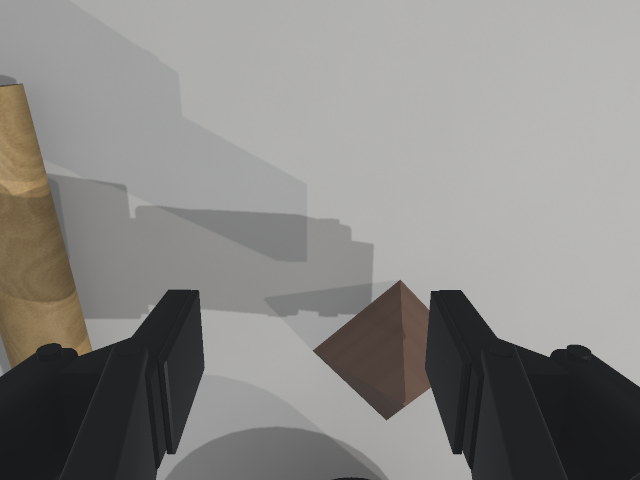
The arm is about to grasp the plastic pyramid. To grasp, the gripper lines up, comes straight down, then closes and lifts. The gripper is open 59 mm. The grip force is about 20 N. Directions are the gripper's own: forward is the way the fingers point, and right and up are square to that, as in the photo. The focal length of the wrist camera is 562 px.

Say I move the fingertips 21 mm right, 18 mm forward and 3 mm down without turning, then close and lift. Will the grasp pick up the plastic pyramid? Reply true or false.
false

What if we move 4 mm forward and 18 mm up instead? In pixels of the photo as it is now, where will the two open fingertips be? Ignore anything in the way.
(200, 260) and (429, 261)

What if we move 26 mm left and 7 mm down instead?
(104, 354) and (326, 354)

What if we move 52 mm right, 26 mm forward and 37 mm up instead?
(395, 169) and (602, 170)
